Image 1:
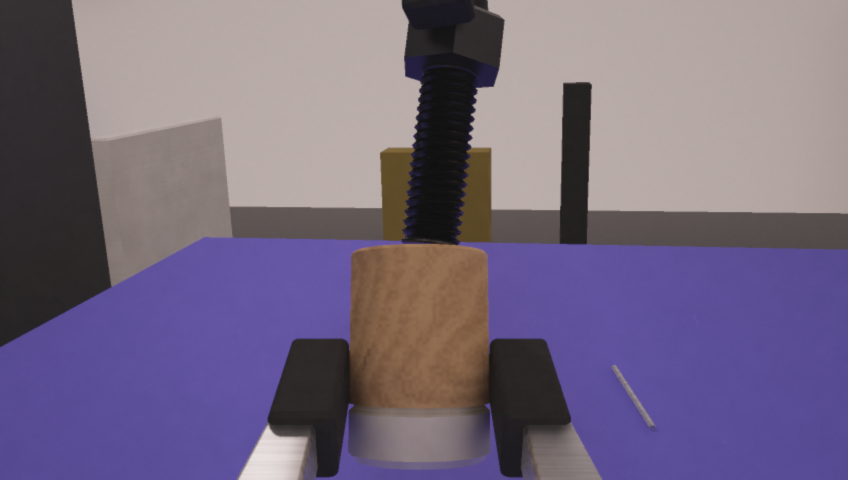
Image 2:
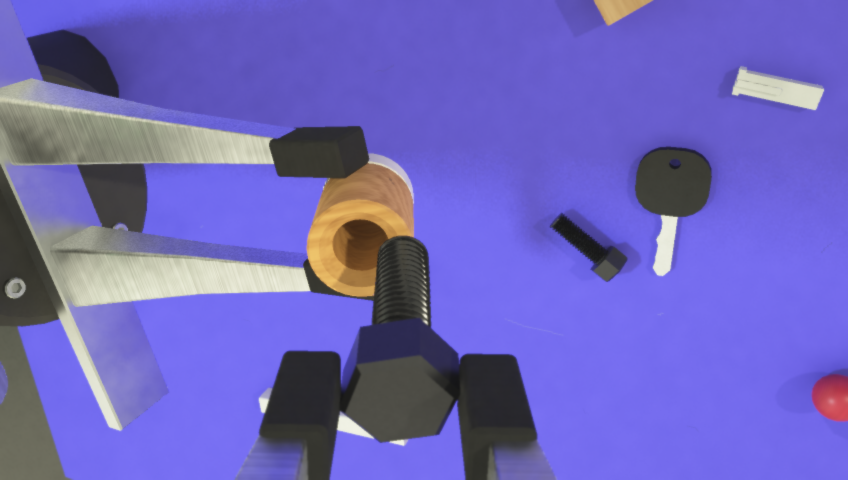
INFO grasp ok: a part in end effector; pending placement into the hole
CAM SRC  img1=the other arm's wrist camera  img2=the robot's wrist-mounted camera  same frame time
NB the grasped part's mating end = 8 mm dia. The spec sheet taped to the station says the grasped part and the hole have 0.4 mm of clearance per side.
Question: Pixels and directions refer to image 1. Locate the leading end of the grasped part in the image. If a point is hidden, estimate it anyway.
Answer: (429, 246)
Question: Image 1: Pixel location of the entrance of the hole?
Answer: (419, 252)
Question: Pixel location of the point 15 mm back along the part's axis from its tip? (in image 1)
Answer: (443, 135)
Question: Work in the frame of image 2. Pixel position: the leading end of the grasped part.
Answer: (403, 256)
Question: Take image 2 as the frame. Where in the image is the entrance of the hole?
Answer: (360, 250)
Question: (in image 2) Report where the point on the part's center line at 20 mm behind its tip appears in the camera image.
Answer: (400, 342)
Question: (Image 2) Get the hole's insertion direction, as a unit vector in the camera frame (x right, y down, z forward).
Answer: [-0.01, -0.41, 0.91]
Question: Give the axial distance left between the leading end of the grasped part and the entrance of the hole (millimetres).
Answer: 2
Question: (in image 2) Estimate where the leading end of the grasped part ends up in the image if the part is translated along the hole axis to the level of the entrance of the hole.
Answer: (403, 251)
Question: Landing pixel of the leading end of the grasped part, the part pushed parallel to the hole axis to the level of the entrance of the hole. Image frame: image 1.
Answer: (429, 259)
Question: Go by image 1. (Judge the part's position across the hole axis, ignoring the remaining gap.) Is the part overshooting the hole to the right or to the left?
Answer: right
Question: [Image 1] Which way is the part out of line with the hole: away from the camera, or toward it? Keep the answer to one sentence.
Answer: It is out of line away from the camera.
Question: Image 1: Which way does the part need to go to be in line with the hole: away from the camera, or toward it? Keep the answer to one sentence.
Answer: It needs to go toward the camera.
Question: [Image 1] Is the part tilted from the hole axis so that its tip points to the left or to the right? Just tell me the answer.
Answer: Left
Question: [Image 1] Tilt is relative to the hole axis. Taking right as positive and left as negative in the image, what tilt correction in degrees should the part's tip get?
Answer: 7°
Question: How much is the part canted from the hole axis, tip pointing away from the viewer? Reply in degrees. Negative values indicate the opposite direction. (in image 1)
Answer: 2
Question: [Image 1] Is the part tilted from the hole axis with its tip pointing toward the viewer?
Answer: No
